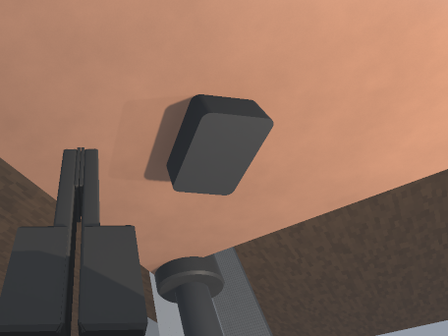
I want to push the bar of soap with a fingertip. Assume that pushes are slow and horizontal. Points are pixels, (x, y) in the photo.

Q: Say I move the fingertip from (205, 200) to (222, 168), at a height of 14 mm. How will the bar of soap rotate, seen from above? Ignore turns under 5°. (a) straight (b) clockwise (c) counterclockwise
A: c
